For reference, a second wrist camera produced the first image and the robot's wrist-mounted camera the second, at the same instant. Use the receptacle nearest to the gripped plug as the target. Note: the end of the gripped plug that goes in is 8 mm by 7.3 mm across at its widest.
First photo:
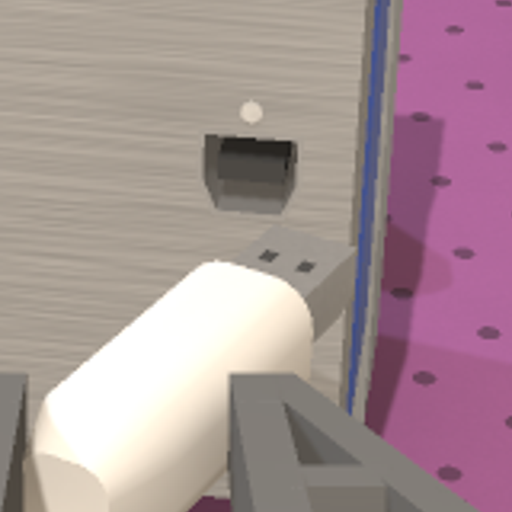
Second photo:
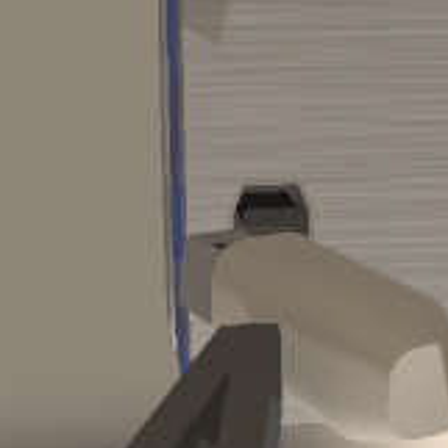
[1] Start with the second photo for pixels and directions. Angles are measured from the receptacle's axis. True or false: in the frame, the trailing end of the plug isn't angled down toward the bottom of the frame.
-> False

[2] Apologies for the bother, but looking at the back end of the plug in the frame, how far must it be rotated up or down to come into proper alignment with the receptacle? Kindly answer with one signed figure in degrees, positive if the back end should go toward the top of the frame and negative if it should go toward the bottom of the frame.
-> +3°

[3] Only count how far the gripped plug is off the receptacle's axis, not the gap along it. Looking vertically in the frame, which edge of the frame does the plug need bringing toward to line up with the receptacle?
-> The top edge

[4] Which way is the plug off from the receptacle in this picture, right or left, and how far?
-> Left, 7.9 mm

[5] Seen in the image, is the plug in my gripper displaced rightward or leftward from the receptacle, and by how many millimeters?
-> Leftward, 7.9 mm

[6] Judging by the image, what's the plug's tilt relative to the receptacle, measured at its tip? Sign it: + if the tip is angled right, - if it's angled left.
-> -21°
